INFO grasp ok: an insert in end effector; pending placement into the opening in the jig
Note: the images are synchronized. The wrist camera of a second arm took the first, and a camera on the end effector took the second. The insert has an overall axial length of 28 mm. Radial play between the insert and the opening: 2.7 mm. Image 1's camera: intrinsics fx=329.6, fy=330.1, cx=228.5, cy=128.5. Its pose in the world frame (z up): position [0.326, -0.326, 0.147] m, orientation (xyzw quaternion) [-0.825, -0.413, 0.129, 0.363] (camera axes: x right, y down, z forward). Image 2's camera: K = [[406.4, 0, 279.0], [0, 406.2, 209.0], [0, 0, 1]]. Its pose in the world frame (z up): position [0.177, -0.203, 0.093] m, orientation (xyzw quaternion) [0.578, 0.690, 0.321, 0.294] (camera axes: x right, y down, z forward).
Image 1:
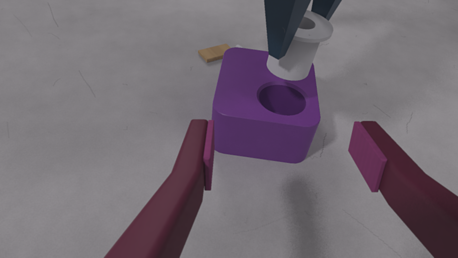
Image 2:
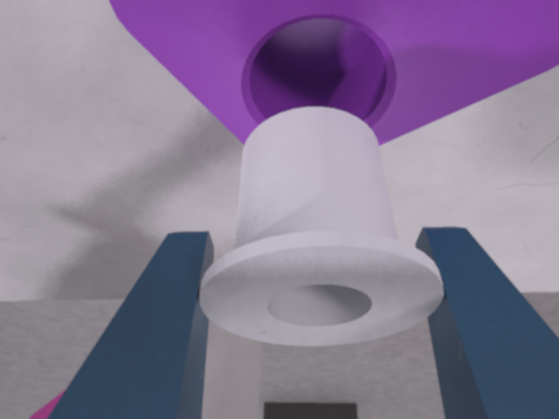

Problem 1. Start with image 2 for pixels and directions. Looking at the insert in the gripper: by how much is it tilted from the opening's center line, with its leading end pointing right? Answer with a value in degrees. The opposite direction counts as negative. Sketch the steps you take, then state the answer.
Leading end at (310, 160)
20 mm back along its center line: (316, 256)
If it were straight, that would be at (311, 253)
The difference has a component of 4.2 px right
At about 6.55 px/mm, that's 4.2 / 6.55 = 0.6 mm
Its tail end leans asin(0.6 / 20) = 2° that way, so its leading end points left
=> -2

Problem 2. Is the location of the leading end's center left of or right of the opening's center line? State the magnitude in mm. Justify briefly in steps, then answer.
Leading end at (310, 160), opening at (317, 90)
Gap along the axis ≈ 22.9 mm
Pushed straight in, it lands at (308, 86)
Its miss has a component of 8.5 px left
Scale that way ≈ 4.59 px/mm
Offset = 8.5 / 4.59 = 1.9 mm
=> Left, 1.9 mm

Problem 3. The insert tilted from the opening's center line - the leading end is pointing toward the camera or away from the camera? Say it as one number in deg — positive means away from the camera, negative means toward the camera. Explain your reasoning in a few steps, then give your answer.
If it were straight, the insert would be seen about 45° from end-on
It's seen about 47° from end-on
Its tail end leans 47 - 45 = 2° away from the camera, so its leading end points toward the camera
=> -2

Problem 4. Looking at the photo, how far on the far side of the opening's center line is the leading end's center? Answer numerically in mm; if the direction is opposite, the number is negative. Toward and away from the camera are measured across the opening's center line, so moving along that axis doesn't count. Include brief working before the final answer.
Image 2: leading end at (310, 160), opening at (317, 90)
Image 1: leading end at (287, 67), opening at (283, 97)
Let g be the gap along the axis, d the offset away from image 2's camera, and s the offset to the right in image 2
s ≈ -1.9 mm
In image 2 it looks 12.3 mm out along the axis: 0.58 g + 0.82 d + 0.01 s = 12.3
In image 1 it looks 17.3 mm out along the axis: 0.79 g - 0.22 d + 0.57 s = 17.3
Solving: g = 22.9 mm, d = -1.2 mm
=> -1.2
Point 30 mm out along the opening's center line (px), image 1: (293, 56)
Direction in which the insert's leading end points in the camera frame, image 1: [-0.13, 0.70, 0.70]
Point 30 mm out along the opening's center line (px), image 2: (321, 194)
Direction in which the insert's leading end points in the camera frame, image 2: [0.00, -0.80, 0.59]
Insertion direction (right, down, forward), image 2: [0.04, -0.78, 0.62]
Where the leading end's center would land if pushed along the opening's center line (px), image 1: (279, 97)
